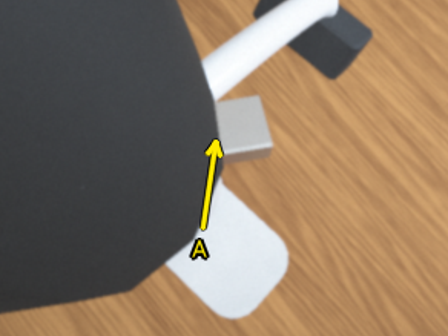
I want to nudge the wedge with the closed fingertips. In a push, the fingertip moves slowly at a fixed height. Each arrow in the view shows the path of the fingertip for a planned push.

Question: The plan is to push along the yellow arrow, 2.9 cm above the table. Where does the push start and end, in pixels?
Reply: From (203, 227) to (215, 142)

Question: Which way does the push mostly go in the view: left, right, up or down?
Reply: up

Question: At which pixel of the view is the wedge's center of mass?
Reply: (233, 136)

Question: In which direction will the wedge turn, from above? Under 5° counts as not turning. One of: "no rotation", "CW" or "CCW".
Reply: CW
